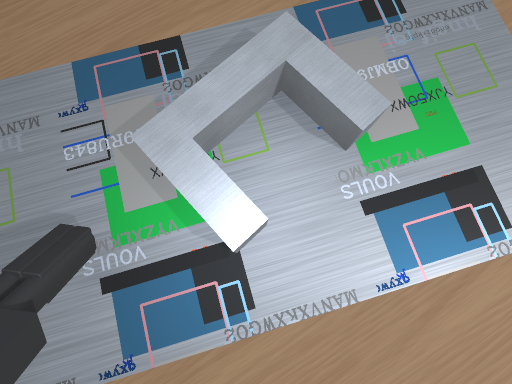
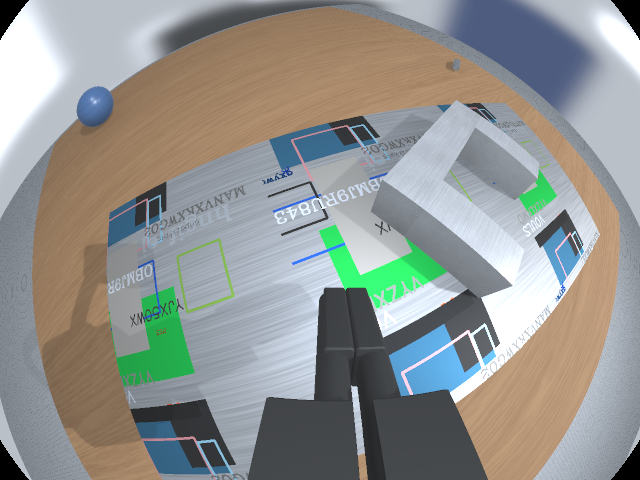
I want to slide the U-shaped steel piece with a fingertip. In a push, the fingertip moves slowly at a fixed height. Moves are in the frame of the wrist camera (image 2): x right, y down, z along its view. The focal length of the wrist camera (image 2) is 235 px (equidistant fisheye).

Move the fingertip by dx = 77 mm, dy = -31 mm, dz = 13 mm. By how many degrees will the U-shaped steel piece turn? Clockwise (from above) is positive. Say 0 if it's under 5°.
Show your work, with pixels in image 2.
The push goes from [344, 305] to [471, 238].
In image 2, it goes mostly right.
The center of mass is at [463, 172]. Projected to the push's height, it's at [468, 165].
The push's line passes below the center of mass.
Pushing right, below the center of mass, turns it counterclockwise.
Answer: -10

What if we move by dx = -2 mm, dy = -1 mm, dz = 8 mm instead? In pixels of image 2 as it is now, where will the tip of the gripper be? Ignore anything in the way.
[338, 298]

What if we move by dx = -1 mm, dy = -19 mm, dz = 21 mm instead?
[339, 259]
